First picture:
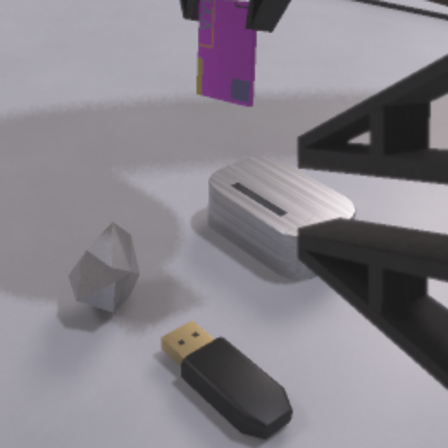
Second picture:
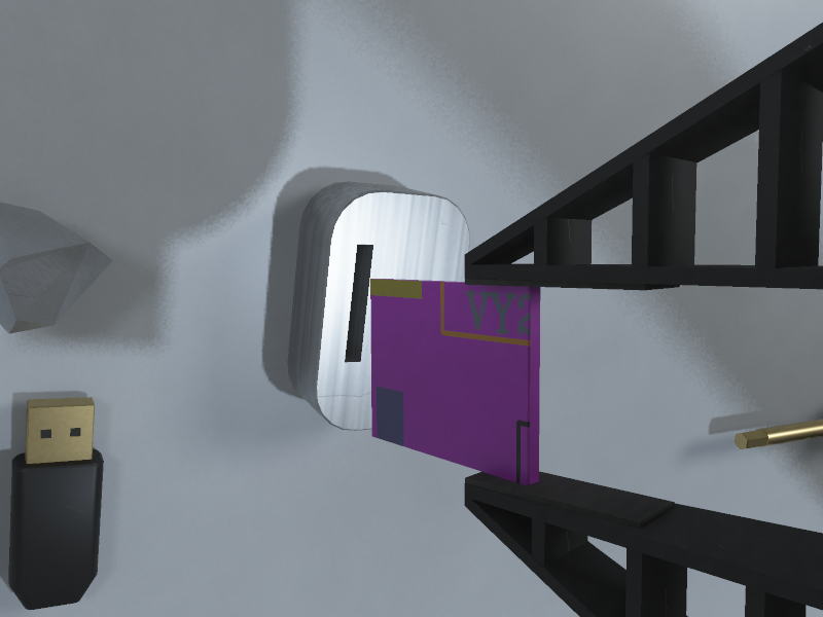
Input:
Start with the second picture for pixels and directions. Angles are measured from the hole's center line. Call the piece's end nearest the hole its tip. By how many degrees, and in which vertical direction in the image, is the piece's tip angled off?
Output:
9° down
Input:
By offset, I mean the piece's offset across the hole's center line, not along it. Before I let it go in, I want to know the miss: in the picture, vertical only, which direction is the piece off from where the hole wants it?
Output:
Up
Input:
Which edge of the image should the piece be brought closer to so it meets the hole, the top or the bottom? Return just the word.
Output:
bottom
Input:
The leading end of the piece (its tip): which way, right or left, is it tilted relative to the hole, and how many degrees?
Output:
Left, 11°
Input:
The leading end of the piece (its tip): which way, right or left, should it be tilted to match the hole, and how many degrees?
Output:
Right, 11°
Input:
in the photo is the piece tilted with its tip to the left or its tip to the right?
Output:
left
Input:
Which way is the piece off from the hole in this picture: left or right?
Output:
left
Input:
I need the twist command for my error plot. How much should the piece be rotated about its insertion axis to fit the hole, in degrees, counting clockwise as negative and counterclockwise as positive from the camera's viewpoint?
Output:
-2°
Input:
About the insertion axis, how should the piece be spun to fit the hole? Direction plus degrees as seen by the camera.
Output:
CW 2°
